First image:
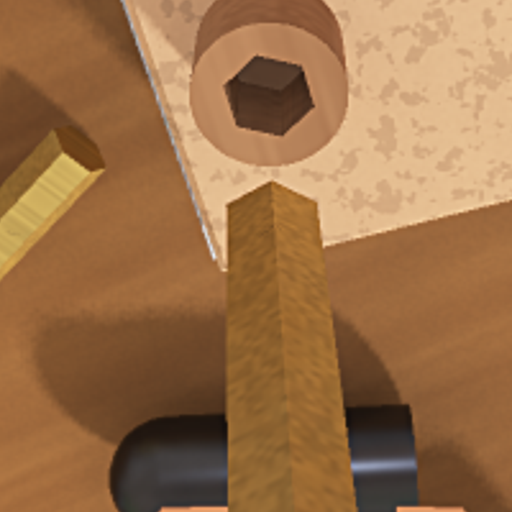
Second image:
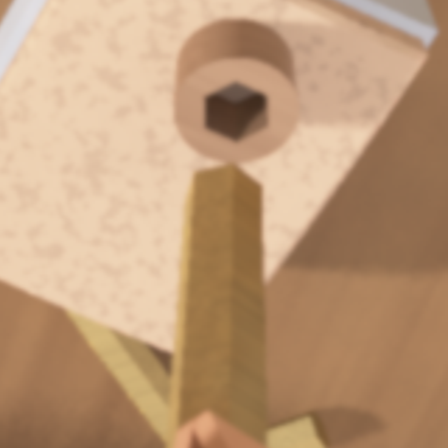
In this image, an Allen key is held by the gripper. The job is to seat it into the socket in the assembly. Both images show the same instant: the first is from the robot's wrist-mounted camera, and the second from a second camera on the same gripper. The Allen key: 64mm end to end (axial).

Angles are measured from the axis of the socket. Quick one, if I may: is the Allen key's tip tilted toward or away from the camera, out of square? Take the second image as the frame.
Toward

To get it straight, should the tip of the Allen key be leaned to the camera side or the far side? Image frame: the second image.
Lean it 2° to the far side.

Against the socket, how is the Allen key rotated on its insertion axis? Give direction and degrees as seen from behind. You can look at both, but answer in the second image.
Clockwise 15°

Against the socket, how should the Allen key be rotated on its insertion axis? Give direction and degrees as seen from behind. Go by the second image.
Anticlockwise 15°

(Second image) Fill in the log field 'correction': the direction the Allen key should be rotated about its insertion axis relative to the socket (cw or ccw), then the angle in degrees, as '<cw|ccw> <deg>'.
ccw 15

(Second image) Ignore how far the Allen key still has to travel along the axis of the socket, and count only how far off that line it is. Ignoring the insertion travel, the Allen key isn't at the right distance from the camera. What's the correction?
Move it farther from the camera.

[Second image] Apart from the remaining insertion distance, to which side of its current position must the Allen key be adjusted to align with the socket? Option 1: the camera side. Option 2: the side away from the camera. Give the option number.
2

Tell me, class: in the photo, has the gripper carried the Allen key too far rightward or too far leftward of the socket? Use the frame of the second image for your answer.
It has carried it too far leftward.

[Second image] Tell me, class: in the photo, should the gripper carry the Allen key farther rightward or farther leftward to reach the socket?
It should carry it farther rightward.
